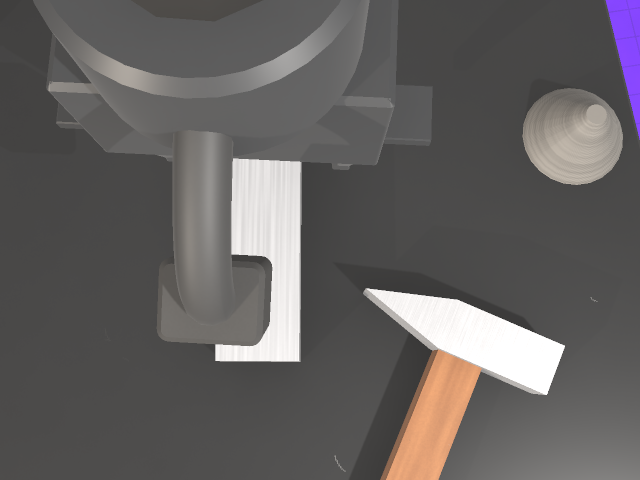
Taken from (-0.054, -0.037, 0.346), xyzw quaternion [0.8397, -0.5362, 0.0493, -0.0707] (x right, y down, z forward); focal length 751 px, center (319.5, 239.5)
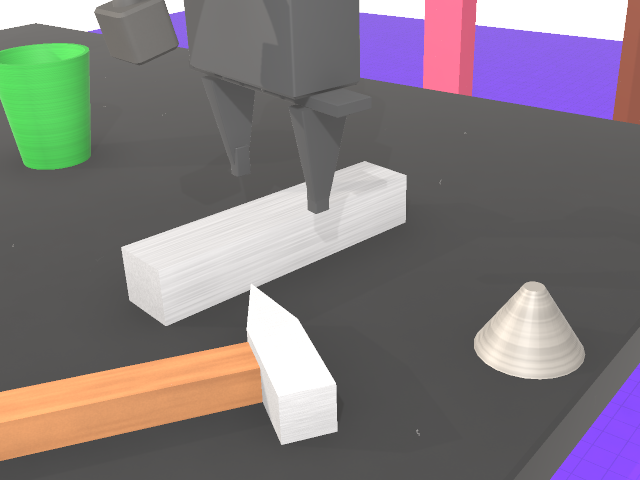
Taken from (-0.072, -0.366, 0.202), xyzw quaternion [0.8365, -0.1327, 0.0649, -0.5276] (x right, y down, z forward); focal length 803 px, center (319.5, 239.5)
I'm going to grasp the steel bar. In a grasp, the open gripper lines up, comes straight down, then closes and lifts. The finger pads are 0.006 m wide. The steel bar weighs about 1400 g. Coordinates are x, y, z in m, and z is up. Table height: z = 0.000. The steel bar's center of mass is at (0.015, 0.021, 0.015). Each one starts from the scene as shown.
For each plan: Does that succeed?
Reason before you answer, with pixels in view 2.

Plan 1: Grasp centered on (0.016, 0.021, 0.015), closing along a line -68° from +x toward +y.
Open fingertips: (246, 216) and (314, 252)
Their height above the table: 0.015 m
Way in: clear.
The fingers overlap it by 0.015 m from their tips.
Width at the pads: 0.034 m
Once gripped, the pads press on it head-on.
Weight: about 1400 g
Center of mass: (277, 233), 0.001 m horizontally from the middle of where it's gripped
The pads can hold that.
Answer: Yes.

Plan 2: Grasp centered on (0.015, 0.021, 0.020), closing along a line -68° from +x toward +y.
Open fingertips: (245, 208) and (312, 243)
Their height above the table: 0.020 m
Way in: clear.
The fingers overlap it by 0.010 m from their tips.
Width at the pads: 0.034 m
Once gripped, the pads press on it head-on.
Weight: about 1400 g
Center of mass: (277, 233), 0.001 m horizontally from the middle of where it's gripped
The pads can hold that.
Answer: Yes.
